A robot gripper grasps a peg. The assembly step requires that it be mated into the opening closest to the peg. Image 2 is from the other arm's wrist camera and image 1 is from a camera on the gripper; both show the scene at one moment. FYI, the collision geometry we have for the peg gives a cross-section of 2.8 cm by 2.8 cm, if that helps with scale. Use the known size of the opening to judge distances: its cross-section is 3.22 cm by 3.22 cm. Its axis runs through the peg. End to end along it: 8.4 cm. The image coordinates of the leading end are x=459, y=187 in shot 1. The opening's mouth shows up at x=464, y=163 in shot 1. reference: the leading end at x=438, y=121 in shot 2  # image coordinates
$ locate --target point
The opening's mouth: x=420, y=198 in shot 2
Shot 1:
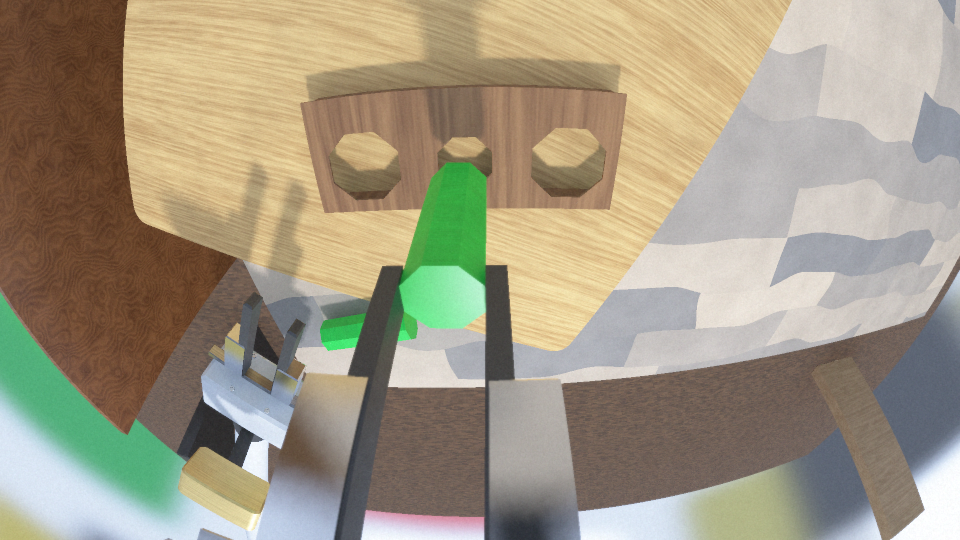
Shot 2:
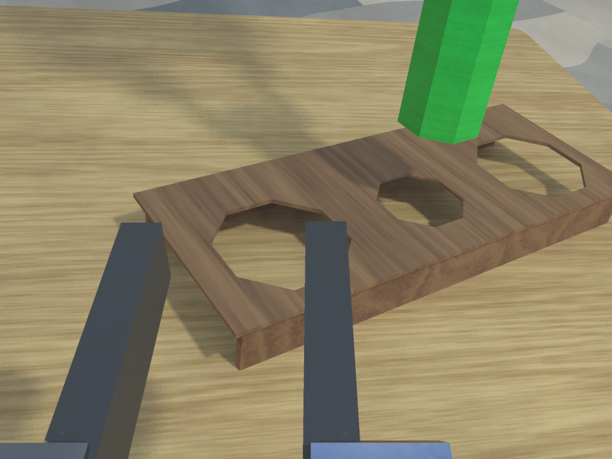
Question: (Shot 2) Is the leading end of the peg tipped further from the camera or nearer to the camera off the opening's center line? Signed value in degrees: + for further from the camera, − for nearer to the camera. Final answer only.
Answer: 0.2
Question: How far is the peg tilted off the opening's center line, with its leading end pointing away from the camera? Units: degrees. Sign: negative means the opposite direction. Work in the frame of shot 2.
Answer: 0.2
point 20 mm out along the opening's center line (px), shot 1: x=463, y=176
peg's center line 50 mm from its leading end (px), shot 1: x=451, y=241
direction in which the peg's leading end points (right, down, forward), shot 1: [0.02, -0.62, 0.78]
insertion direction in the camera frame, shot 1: [0.01, -0.62, 0.78]
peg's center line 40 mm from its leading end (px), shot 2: x=467, y=10
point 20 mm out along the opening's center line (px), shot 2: x=432, y=153
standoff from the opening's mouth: 33.5 mm
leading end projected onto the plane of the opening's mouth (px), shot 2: x=417, y=198
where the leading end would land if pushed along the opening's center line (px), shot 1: x=462, y=163
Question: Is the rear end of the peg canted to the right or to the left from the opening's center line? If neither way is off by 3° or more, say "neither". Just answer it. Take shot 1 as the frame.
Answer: neither
